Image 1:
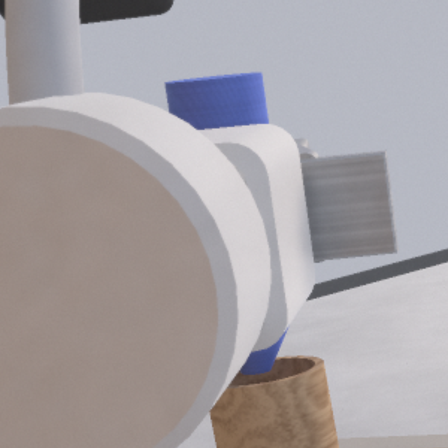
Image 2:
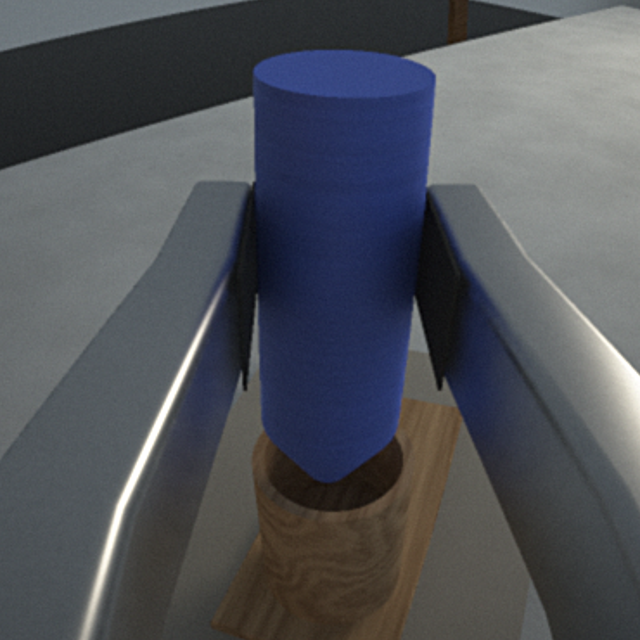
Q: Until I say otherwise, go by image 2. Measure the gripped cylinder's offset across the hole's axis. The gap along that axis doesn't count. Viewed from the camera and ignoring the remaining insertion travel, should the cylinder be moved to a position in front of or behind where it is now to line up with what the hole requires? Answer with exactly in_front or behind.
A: behind
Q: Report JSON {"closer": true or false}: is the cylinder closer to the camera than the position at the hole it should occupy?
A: {"closer": true}
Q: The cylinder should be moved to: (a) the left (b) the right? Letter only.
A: b
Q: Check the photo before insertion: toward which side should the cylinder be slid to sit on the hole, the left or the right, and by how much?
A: The right, 1.4 mm
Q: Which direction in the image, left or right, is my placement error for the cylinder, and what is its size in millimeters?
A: Left, 1.4 mm
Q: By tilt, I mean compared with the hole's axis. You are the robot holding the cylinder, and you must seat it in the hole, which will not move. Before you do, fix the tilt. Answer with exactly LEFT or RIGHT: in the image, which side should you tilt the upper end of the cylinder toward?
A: LEFT
